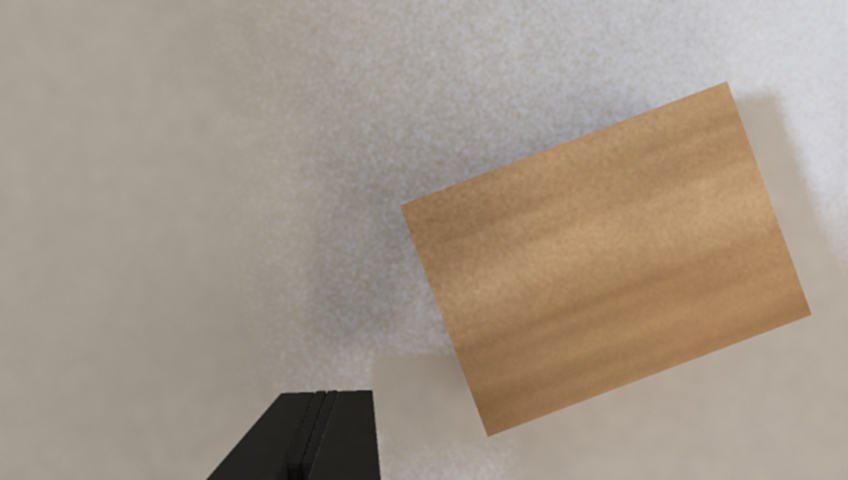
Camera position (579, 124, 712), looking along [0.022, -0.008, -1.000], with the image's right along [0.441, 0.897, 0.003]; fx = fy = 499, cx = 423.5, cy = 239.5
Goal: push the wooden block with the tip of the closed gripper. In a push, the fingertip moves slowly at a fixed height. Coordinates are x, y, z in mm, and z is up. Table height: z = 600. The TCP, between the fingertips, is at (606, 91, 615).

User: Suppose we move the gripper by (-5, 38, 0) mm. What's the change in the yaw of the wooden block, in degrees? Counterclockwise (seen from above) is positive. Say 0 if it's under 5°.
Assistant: 0

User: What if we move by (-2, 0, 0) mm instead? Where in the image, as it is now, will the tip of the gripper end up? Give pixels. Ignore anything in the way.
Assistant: (326, 421)

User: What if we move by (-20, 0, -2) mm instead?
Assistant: (286, 335)

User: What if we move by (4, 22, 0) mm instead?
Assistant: (441, 395)

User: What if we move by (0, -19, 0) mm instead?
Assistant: (240, 469)
